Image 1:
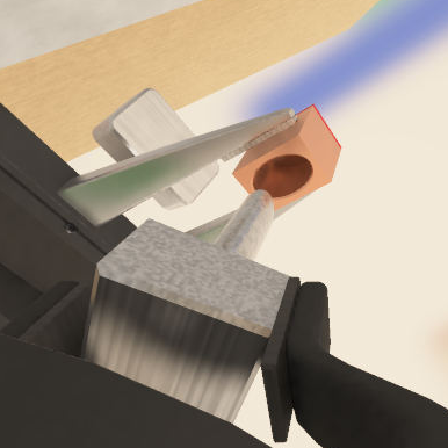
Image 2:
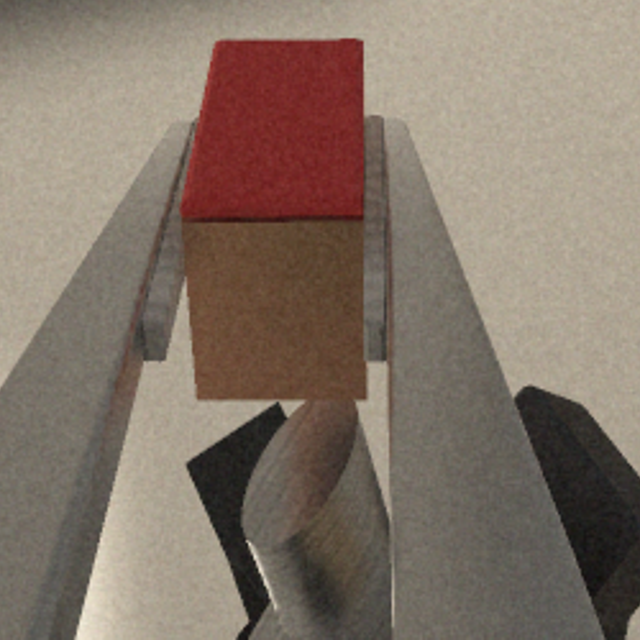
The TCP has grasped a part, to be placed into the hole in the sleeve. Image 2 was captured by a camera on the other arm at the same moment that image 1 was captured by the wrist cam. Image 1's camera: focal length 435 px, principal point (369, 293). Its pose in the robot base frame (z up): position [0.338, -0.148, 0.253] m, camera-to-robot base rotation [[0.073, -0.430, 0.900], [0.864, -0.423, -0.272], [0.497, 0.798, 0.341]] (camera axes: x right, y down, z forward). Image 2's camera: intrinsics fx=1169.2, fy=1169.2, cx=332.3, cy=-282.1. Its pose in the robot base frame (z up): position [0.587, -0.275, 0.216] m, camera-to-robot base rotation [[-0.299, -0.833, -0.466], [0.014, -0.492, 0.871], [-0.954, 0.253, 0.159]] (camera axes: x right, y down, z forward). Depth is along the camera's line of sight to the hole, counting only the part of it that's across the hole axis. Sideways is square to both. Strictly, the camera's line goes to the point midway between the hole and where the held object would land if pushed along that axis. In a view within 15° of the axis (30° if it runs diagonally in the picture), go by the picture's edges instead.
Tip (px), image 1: (254, 220)
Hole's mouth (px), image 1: (281, 178)
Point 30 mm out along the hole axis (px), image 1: (254, 235)
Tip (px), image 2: (301, 464)
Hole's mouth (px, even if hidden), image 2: (290, 295)
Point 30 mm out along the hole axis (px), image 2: (300, 492)
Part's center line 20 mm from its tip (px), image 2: (331, 552)
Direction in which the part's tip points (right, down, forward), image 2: [-0.17, -0.85, -0.49]
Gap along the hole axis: 22 mm
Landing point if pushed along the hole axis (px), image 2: (293, 313)
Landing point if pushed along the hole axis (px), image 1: (274, 179)
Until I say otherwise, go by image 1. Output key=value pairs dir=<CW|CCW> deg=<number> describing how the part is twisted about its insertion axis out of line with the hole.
dir=CCW deg=34
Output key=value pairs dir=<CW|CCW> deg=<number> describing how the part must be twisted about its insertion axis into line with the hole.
dir=CW deg=34
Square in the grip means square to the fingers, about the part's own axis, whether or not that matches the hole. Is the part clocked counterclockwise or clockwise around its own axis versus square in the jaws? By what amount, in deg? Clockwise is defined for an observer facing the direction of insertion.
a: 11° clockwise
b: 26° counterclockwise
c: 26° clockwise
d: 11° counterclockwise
c
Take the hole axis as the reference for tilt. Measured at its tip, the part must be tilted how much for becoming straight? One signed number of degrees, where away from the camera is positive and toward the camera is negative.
-13°
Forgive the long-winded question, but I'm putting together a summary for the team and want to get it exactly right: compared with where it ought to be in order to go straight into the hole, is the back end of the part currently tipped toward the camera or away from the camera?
Toward
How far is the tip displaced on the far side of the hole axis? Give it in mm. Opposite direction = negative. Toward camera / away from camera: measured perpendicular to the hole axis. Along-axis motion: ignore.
2
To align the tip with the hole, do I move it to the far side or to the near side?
Near side
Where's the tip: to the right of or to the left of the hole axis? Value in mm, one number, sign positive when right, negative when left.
-2
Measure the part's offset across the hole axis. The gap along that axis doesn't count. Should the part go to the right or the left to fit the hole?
It should go to the right.
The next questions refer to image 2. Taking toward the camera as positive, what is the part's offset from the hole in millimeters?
3 mm
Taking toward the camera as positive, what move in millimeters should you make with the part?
-3 mm
